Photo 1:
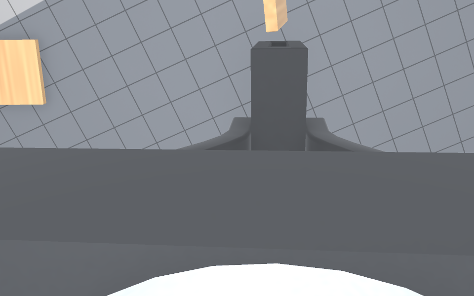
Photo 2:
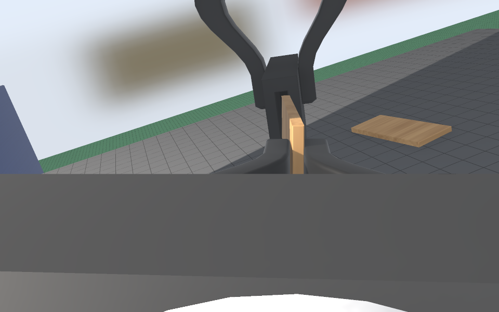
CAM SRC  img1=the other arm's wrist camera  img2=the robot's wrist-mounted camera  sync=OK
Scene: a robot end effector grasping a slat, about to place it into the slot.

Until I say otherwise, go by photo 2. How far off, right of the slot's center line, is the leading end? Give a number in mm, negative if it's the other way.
0.3

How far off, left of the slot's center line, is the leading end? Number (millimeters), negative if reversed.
-0.3

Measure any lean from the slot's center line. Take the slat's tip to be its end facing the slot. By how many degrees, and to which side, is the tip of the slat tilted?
4° to the left

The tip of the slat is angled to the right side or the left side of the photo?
It is angled to the left side.

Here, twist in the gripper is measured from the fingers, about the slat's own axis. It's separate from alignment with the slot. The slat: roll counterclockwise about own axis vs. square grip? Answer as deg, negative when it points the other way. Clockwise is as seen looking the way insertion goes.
0

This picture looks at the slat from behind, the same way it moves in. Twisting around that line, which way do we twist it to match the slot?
Counterclockwise.

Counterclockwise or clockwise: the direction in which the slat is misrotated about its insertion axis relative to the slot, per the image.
clockwise

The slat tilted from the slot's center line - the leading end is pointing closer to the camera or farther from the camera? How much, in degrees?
farther, 6°

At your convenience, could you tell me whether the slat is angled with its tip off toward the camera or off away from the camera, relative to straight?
Away
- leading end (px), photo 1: [277, 26]
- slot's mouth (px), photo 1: [278, 43]
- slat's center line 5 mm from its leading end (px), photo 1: [276, 10]
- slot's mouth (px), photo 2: [285, 125]
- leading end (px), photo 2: [285, 128]
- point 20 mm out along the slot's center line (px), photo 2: [284, 139]
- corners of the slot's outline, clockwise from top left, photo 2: [275, 92], [287, 91], [295, 156], [284, 157]
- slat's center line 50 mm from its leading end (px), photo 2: [294, 158]
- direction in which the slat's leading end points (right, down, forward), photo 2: [0.02, -0.26, 0.96]
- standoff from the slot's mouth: 5.5 mm
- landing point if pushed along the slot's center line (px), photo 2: [286, 124]
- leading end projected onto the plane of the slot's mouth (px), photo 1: [277, 43]
